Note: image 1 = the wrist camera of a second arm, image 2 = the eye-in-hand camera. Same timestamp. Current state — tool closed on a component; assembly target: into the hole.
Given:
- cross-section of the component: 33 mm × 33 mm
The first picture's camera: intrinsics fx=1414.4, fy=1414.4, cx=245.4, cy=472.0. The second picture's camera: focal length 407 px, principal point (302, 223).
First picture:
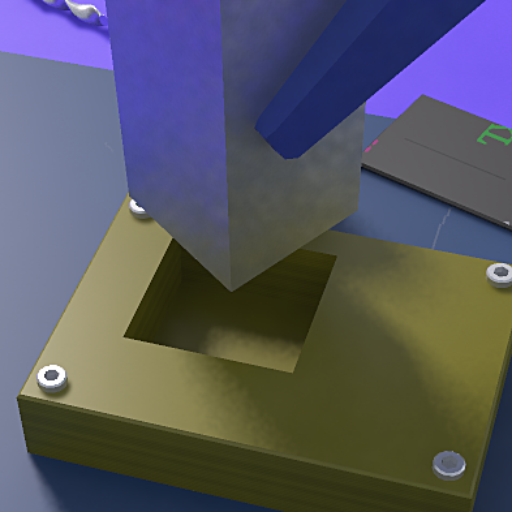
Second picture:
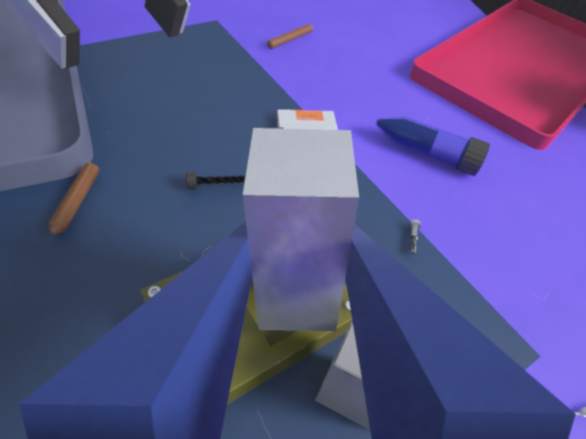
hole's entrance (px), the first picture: (232, 295)
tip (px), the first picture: (242, 203)
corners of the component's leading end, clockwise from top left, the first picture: (129, 196), (253, 121), (357, 210), (231, 292)
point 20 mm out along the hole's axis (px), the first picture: (231, 221)
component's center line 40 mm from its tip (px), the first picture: (238, 47)
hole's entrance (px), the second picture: (283, 298)
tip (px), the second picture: (298, 297)
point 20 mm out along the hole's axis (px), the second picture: (286, 278)
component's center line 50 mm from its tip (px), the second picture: (300, 222)
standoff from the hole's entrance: 16.7 mm
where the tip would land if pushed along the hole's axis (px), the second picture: (294, 313)
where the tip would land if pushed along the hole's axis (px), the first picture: (243, 264)
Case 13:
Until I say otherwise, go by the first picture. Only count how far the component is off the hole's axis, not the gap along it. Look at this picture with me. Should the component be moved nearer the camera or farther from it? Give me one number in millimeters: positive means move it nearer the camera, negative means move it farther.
+9.3 mm
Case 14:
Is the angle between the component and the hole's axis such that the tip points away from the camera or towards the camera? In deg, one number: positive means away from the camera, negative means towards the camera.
7.1
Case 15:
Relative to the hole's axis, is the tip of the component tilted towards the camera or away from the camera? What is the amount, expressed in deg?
away, 7.1 degrees
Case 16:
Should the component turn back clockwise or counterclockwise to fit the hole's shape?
counterclockwise
